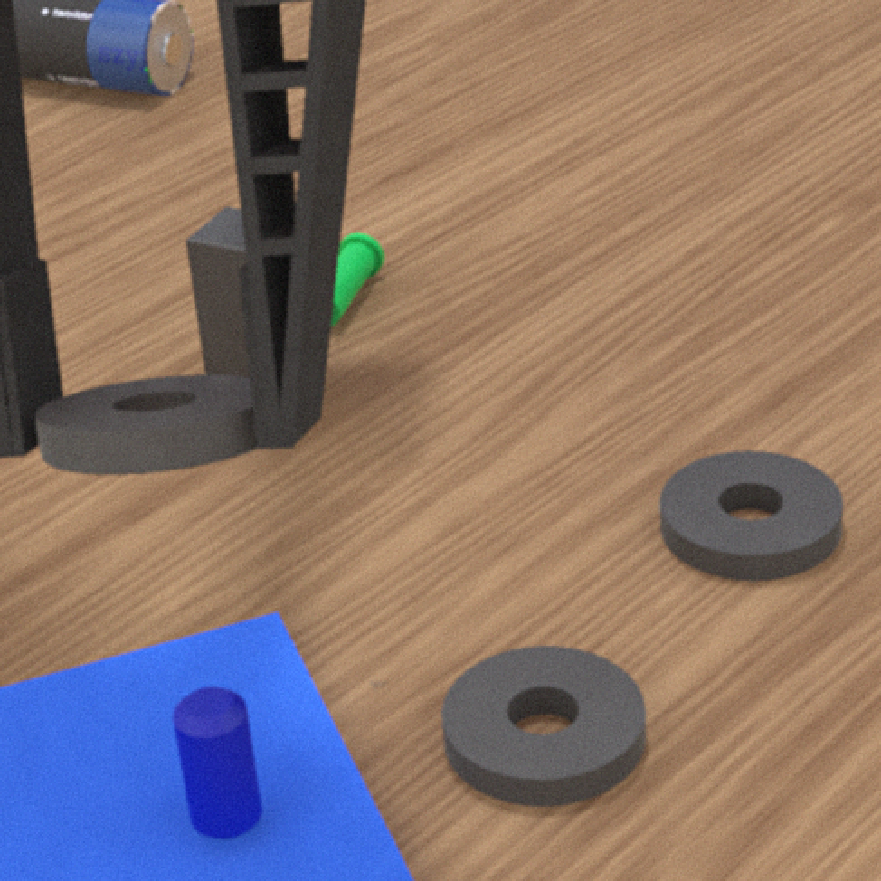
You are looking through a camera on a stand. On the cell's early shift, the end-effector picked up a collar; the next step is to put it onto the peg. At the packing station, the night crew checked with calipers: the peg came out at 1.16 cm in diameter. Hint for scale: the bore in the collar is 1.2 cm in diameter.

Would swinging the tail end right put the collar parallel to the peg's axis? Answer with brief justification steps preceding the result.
Leading end at (159, 443)
10 mm back along its center line: (152, 375)
If it were straight, that would be at (150, 384)
The difference has a component of 3.4 px right
At about 7.15 px/mm, that's 3.4 / 7.15 = 0.5 mm
Its tail end leans asin(0.5 / 10) = 3° that way, so its leading end points left
So: no
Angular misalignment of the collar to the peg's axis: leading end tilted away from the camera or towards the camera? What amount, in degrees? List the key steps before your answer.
If it were straight, the collar would be seen about 58° from end-on
It's seen about 77° from end-on
Its tail end leans 77 - 58 = 19° away from the camera, so its leading end points towards the camera
So: towards, 19 degrees
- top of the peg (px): (208, 702)
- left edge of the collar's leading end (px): (41, 457)
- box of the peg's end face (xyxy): [184, 686, 232, 718]
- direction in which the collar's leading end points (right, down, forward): [0.09, 0.97, 0.23]
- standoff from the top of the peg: 48.3 mm
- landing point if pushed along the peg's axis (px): (202, 704)
